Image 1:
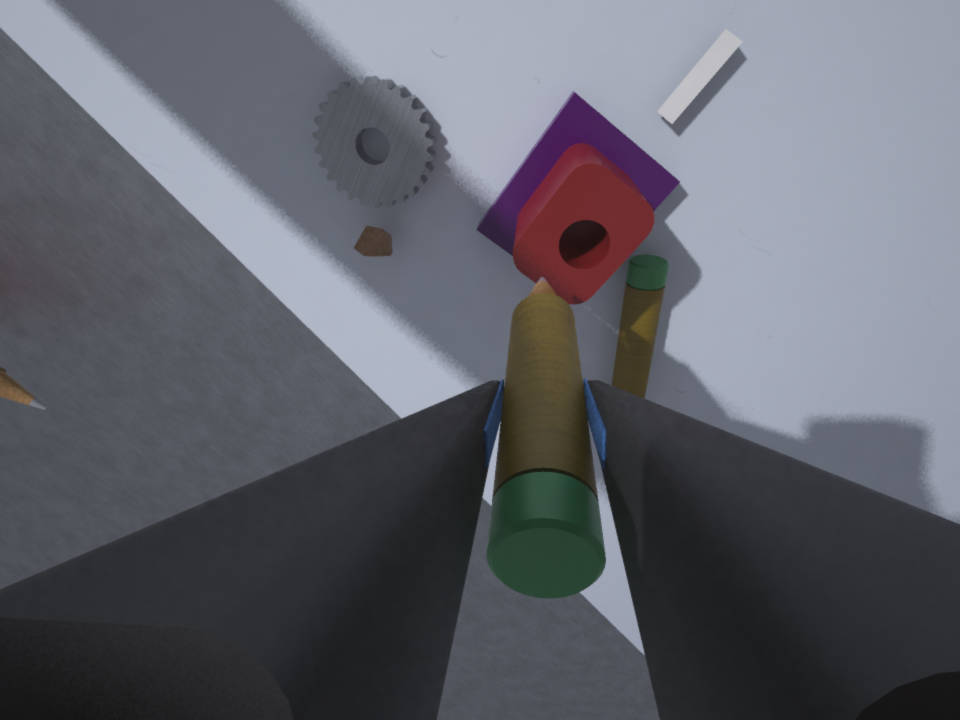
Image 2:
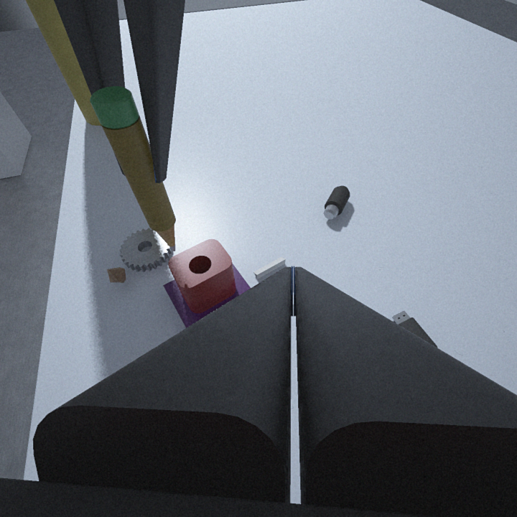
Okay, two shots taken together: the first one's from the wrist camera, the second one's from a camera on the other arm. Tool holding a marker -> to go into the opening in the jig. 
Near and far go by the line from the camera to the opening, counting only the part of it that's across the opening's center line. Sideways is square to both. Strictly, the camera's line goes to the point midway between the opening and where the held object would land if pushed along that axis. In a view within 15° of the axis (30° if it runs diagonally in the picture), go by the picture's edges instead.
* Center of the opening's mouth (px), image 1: (584, 245)
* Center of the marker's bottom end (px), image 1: (542, 279)
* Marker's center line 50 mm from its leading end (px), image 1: (543, 347)
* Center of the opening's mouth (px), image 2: (200, 264)
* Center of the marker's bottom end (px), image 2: (174, 250)
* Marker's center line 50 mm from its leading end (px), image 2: (155, 204)
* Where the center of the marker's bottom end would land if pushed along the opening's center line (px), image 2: (180, 265)
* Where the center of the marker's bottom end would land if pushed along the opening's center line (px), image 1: (542, 260)
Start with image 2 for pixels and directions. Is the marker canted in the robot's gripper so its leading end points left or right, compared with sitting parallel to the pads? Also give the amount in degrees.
0 degrees
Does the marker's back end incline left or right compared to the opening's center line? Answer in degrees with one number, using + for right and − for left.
0
